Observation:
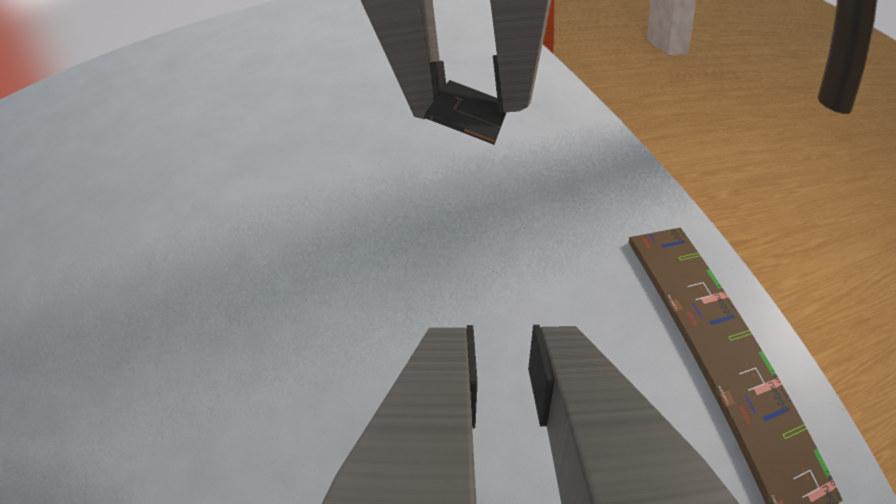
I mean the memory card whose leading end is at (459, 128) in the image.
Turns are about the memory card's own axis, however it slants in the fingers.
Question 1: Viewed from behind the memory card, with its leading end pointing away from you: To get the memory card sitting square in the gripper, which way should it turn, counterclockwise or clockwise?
Clockwise
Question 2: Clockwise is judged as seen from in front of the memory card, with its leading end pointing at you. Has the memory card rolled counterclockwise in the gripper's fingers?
No
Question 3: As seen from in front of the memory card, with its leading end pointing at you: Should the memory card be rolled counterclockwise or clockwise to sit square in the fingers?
Counterclockwise
